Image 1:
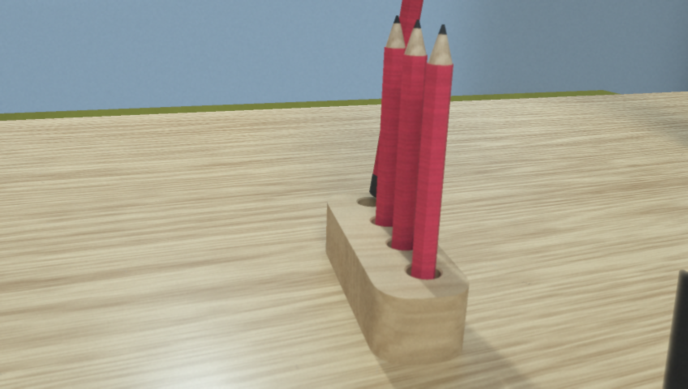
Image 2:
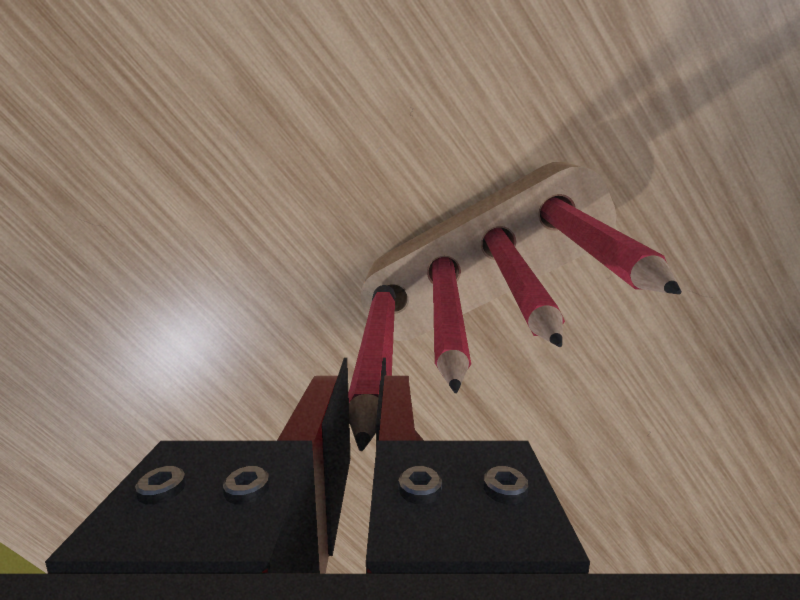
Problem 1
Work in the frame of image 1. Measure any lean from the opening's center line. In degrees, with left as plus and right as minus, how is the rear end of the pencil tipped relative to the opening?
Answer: -6°

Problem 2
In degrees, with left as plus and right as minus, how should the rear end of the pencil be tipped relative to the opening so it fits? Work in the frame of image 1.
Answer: +6°

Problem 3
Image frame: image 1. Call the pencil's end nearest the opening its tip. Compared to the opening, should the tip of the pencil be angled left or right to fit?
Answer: Right.

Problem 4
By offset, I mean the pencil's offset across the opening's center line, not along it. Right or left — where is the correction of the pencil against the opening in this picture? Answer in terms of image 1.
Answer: Left

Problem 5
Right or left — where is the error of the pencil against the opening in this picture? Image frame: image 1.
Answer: Right

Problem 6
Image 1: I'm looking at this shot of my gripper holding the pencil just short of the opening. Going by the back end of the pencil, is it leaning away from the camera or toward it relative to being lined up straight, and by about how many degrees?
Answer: Toward the camera, 5°

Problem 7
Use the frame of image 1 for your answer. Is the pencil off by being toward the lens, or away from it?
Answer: Away from the lens, 2.5 mm.
